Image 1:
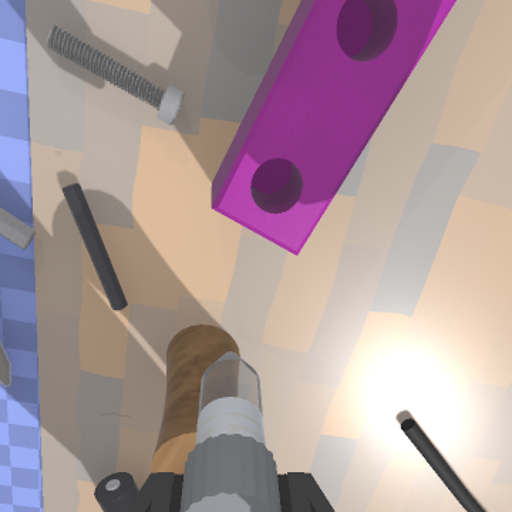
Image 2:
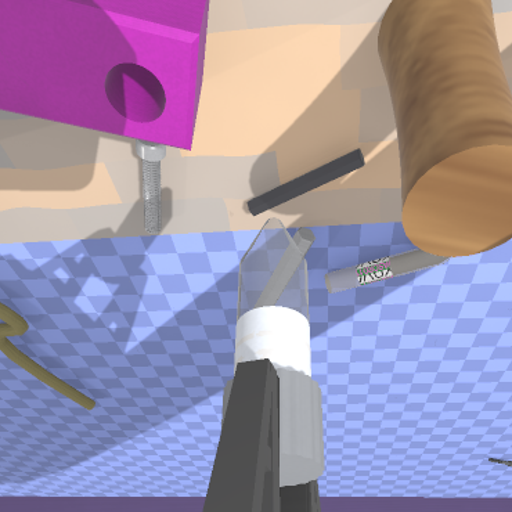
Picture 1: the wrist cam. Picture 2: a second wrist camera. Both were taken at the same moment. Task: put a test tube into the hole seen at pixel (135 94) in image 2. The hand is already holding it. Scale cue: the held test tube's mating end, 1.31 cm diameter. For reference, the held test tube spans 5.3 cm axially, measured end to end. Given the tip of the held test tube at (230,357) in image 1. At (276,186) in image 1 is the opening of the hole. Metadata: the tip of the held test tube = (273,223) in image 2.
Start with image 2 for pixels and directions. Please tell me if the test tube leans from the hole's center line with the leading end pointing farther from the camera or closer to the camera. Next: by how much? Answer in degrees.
1 degree closer
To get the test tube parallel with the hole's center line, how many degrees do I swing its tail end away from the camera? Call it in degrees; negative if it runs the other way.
-1
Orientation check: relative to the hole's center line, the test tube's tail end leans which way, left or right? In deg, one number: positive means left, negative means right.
-2
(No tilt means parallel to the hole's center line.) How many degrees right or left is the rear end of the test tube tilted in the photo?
2° right.
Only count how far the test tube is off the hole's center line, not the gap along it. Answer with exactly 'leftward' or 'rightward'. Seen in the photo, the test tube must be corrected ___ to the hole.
leftward
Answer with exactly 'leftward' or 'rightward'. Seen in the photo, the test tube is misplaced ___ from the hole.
rightward
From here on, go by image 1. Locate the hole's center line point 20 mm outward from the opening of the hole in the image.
(285,206)
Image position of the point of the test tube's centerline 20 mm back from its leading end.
(230,406)
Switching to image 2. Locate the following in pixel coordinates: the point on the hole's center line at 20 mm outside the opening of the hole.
(120,150)
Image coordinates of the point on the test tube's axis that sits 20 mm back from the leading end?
(273,302)
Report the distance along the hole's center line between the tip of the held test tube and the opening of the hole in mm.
36.3 mm
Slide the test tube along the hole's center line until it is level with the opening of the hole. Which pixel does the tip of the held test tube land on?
(278,114)
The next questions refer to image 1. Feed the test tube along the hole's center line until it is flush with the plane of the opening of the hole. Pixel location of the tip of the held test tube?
(227,296)
